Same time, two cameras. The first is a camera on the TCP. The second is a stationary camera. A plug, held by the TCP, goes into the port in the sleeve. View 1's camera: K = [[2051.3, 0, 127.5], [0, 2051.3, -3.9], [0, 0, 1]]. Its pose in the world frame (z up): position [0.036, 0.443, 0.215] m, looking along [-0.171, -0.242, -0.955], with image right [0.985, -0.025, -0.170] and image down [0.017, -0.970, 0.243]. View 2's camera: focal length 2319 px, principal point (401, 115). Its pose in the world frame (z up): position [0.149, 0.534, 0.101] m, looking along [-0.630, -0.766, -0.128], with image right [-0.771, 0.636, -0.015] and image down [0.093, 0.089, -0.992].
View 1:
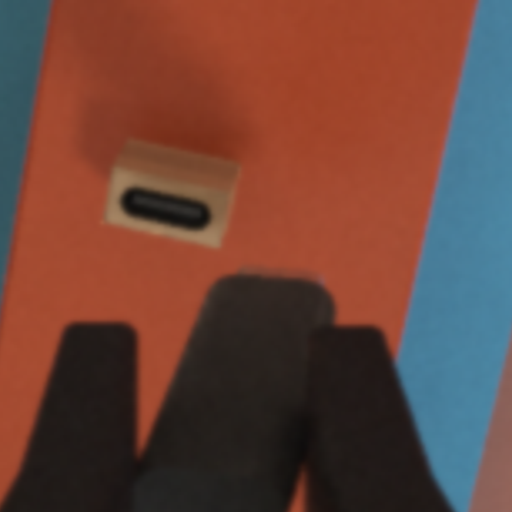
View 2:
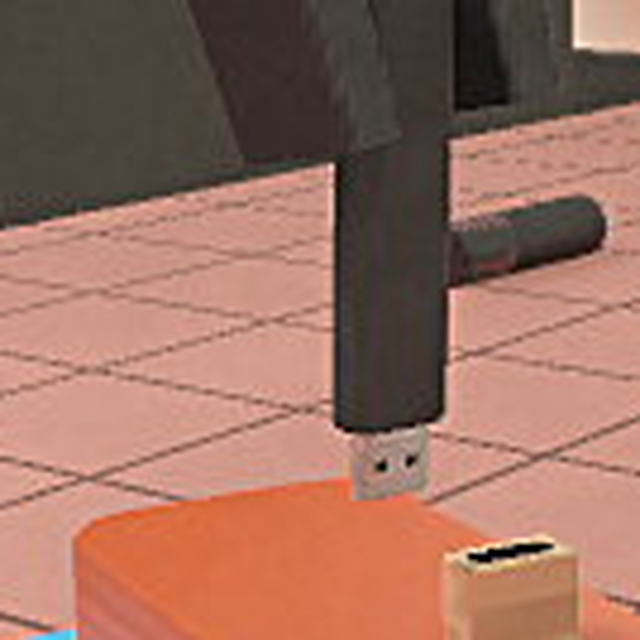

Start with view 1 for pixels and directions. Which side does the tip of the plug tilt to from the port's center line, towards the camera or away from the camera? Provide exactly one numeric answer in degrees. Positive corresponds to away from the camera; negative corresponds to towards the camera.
2
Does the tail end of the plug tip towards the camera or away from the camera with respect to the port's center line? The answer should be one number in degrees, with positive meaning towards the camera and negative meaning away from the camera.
2
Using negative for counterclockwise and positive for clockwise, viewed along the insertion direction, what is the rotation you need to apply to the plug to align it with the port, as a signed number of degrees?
+9°
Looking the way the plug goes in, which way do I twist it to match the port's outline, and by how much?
Clockwise, 9°
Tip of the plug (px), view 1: (279, 279)
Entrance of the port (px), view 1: (165, 209)
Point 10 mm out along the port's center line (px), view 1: (148, 246)
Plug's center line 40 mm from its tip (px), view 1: (222, 461)
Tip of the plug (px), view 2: (388, 494)
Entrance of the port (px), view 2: (510, 551)
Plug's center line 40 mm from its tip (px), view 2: (394, 64)
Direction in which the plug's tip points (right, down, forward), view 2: [-0.02, 0.99, 0.16]
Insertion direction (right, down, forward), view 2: [0.02, 0.99, 0.13]
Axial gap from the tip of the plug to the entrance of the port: 7.0 mm
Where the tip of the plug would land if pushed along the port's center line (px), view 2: (389, 568)
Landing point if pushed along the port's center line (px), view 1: (286, 252)
